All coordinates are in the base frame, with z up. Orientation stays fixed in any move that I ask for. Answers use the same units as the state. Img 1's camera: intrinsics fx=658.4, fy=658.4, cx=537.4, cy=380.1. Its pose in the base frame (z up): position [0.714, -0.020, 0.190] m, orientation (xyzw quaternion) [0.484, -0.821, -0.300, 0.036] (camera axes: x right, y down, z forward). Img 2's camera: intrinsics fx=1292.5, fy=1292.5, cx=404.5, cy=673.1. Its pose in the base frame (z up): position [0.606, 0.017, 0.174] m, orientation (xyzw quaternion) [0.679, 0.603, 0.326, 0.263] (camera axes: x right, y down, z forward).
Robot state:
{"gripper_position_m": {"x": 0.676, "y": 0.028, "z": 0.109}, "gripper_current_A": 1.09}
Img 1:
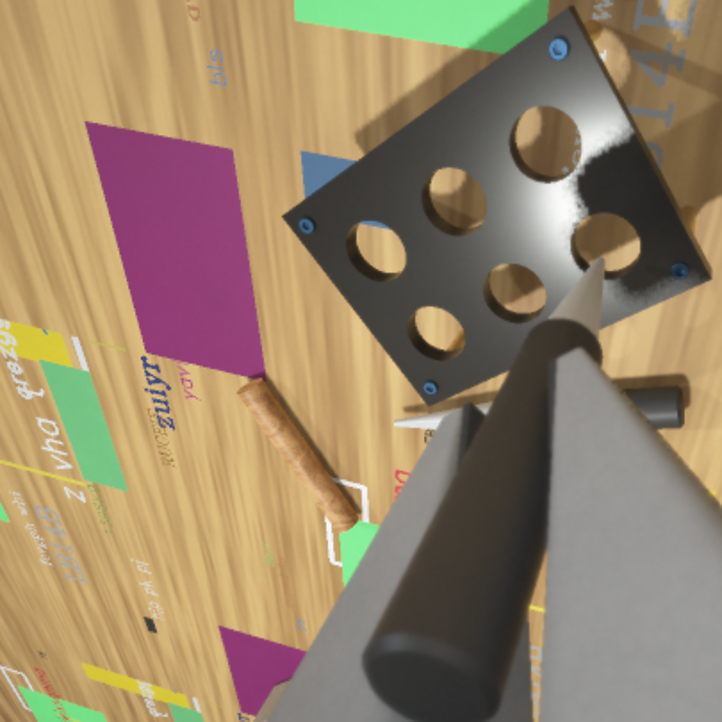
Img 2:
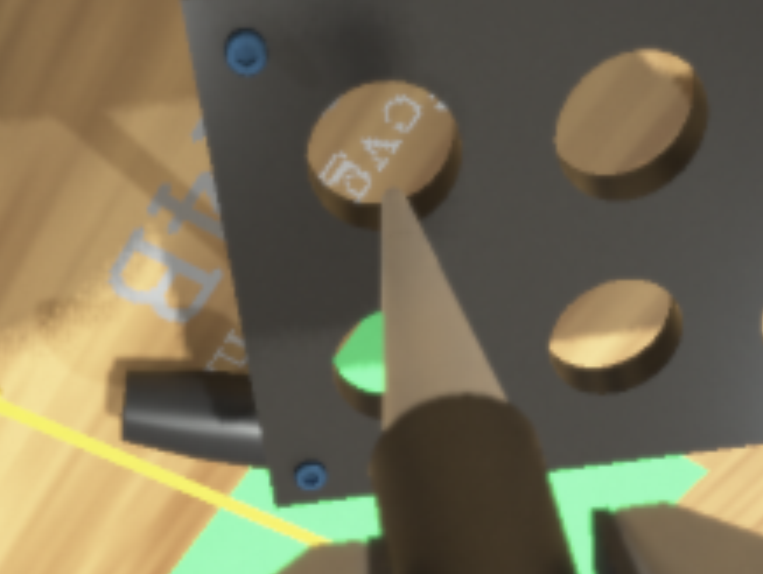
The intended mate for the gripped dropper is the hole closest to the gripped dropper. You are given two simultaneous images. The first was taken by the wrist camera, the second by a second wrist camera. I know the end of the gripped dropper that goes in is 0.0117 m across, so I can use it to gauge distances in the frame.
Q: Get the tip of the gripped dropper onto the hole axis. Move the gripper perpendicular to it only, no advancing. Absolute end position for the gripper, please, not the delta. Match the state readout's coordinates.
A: {"x": 0.676, "y": 0.028, "z": 0.109}
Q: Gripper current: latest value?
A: 1.09 A
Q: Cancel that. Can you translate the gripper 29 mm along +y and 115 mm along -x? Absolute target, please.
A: {"x": 0.561, "y": 0.057, "z": 0.109}
